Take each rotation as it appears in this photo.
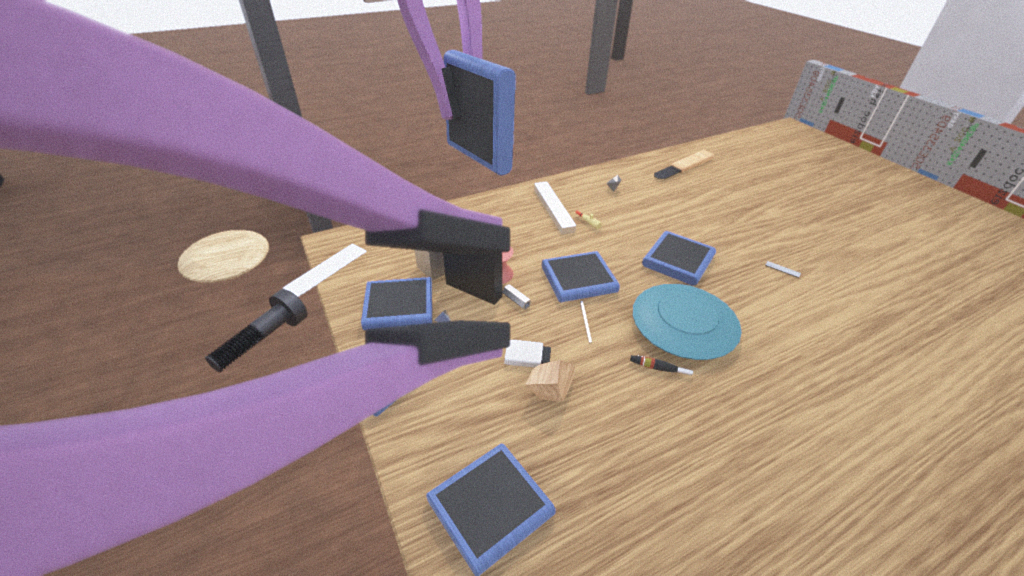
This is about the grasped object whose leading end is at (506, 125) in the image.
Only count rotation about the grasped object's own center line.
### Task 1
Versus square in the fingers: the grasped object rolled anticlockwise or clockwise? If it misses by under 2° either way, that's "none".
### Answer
clockwise
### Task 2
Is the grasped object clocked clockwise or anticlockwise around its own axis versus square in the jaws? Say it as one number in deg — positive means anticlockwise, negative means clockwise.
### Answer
-4
